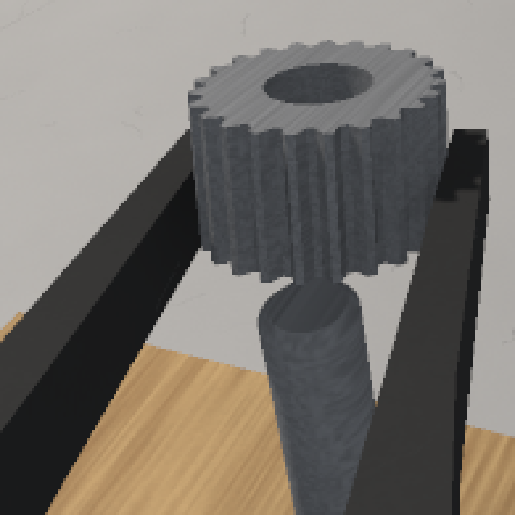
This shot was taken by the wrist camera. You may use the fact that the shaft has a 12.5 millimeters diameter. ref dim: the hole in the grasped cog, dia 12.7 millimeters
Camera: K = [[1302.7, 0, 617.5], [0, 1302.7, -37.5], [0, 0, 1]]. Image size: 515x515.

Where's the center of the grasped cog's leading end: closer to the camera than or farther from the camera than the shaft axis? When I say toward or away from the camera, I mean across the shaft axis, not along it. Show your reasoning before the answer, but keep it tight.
Bottom at [327, 221], shaft at [308, 304]
Gap along the axis ≈ 10.1 mm
Pushed straight on, it lands at [336, 283]
Its miss has a component of 14.3 px farther from the camera
Scale that way ≈ 5.61 px/mm
Offset = 14.3 / 5.61 = 2.5 mm
Answer: Farther
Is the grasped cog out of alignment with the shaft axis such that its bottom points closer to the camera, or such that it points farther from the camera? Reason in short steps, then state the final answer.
If it were straight, the grasped cog would be seen about 50° from end-on
It's seen about 63° from end-on
Its tail end leans 63 - 50 = 13° farther from the camera, so its bottom points closer to the camera
Answer: Closer
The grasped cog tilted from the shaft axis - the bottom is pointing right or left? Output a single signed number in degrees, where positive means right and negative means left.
-5
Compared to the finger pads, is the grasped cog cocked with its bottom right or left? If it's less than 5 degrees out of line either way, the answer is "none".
none
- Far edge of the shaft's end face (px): [304, 278]
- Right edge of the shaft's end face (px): [346, 296]
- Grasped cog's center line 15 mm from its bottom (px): [320, 106]
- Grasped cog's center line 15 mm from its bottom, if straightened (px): [311, 121]
